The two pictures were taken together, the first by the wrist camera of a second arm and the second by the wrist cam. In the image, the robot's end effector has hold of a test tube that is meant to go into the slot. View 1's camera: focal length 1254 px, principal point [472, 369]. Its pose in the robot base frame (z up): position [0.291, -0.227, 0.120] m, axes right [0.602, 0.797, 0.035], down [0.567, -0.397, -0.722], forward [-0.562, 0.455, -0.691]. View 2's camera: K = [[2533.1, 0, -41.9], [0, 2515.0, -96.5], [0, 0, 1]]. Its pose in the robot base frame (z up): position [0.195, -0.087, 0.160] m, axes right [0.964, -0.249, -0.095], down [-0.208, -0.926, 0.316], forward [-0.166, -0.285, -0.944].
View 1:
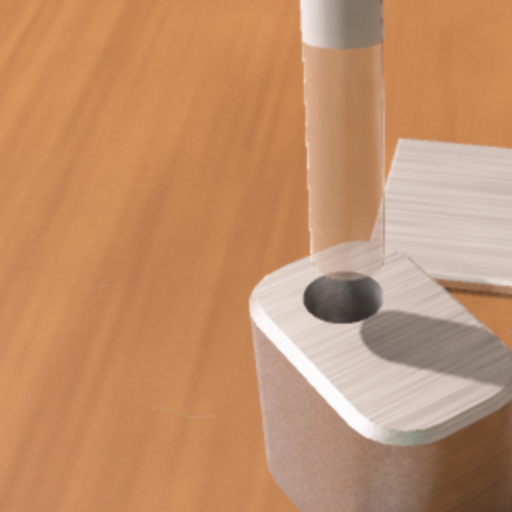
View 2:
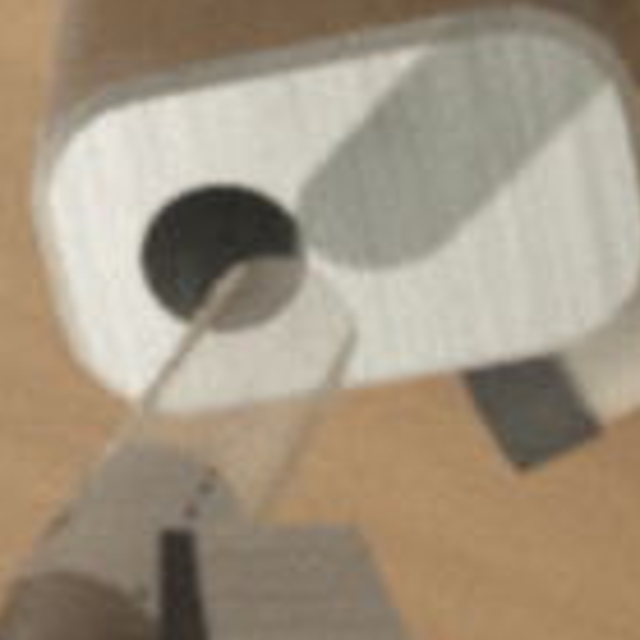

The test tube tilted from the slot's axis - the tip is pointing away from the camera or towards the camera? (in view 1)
towards

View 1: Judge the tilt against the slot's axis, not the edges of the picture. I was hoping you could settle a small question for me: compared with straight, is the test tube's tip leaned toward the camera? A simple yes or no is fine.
Yes

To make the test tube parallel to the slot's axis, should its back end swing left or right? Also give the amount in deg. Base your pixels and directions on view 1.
1° left

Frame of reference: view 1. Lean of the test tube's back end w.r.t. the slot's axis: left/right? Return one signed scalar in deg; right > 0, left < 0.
1

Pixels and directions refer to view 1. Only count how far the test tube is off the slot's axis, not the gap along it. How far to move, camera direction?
3.7 mm away from the camera.

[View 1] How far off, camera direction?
3.7 mm too close to the camera.
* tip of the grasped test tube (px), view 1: [348, 266]
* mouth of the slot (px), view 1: [343, 297]
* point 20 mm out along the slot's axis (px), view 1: [337, 175]
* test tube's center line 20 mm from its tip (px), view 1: [344, 115]
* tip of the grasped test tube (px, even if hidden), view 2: [284, 324]
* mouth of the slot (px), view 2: [223, 258]
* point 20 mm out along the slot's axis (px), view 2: [224, 412]
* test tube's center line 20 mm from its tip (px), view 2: [204, 456]
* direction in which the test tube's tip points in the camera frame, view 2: [0.34, -0.21, 0.92]
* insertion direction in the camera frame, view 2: [0.09, -0.32, 0.94]
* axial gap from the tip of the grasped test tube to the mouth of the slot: 8.3 mm
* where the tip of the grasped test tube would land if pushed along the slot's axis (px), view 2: [280, 264]
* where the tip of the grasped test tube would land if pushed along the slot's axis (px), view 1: [350, 314]

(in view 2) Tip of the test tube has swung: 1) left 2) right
2

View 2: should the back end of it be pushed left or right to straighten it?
right
